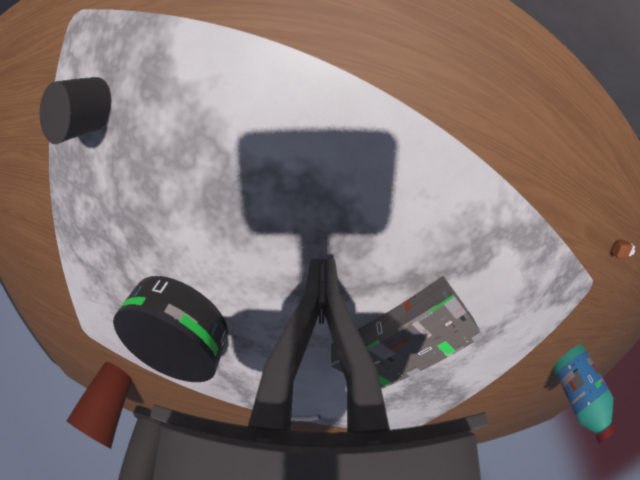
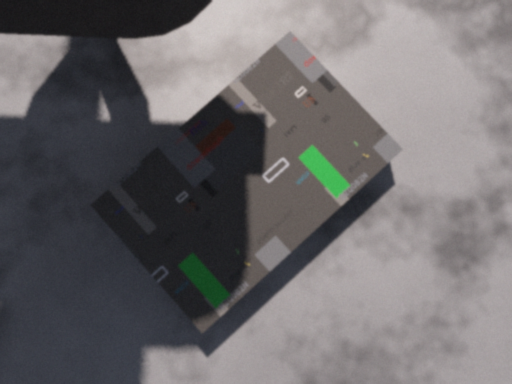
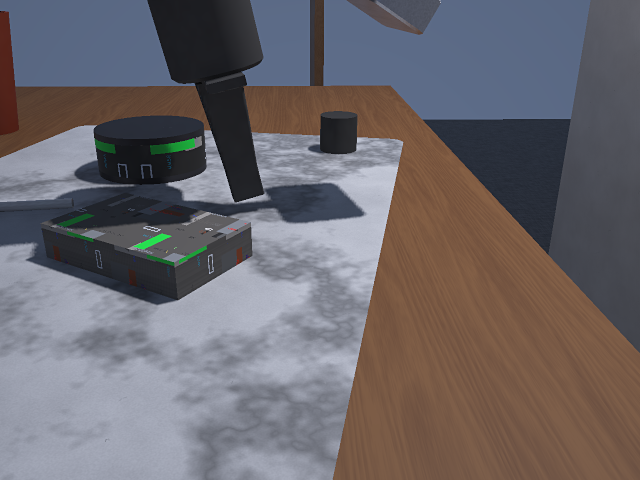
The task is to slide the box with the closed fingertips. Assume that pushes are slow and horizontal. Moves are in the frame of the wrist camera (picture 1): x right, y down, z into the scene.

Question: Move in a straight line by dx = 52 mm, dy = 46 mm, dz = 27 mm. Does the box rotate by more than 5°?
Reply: No.

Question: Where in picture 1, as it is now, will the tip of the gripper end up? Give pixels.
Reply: (397, 332)

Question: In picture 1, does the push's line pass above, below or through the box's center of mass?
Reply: Through it
